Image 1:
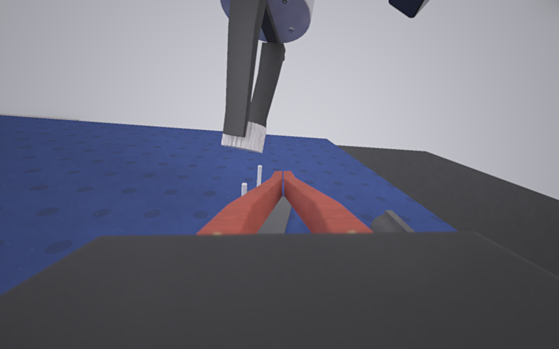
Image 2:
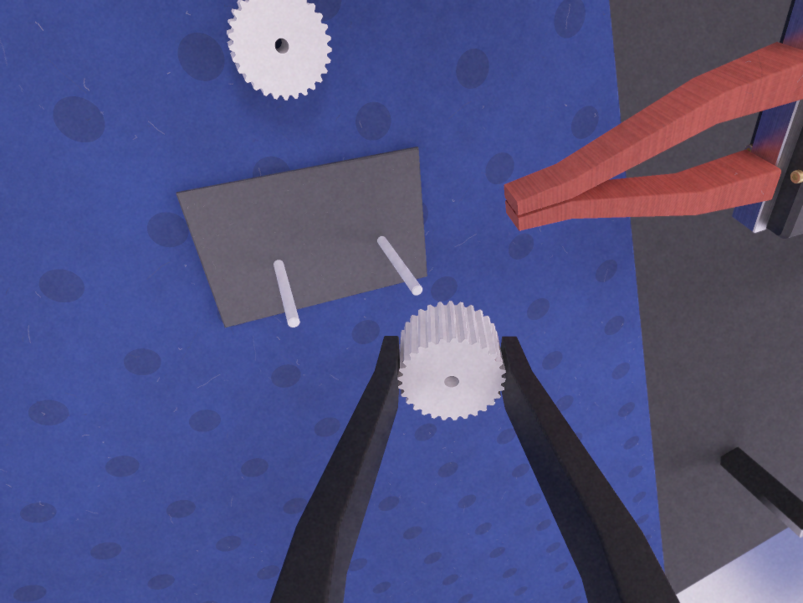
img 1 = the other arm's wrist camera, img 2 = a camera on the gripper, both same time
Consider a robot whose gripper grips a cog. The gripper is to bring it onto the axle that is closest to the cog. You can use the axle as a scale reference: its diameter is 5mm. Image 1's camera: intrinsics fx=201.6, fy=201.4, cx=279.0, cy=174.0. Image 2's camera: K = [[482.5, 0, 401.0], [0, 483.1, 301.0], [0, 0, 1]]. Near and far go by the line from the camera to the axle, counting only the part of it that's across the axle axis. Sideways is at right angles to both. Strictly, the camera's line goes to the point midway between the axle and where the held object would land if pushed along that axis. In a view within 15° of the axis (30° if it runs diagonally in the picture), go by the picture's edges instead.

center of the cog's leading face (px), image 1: [242, 149]
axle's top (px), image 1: [244, 183]
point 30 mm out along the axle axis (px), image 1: [245, 155]
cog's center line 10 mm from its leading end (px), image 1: [243, 138]
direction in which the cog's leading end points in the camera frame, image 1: [-0.18, 0.98, 0.04]
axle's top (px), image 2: [417, 291]
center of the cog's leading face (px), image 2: [448, 342]
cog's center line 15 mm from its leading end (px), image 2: [450, 367]
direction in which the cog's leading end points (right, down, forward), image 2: [0.03, -0.54, 0.84]
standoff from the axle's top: 35.3 mm
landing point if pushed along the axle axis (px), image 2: [417, 297]
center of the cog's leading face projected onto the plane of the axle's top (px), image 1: [241, 182]
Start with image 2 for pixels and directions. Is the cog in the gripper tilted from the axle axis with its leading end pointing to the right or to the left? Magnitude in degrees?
18 degrees right
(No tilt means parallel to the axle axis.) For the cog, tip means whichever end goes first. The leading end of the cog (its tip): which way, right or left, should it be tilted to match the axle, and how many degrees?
Left, 18°
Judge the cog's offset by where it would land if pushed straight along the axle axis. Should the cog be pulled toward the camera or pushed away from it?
pulled
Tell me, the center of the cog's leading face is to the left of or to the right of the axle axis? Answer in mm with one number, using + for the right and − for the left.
-1.8
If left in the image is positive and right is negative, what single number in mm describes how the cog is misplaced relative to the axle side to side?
+1.8 mm
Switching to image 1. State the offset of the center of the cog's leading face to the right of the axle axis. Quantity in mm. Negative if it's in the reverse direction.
-3.2
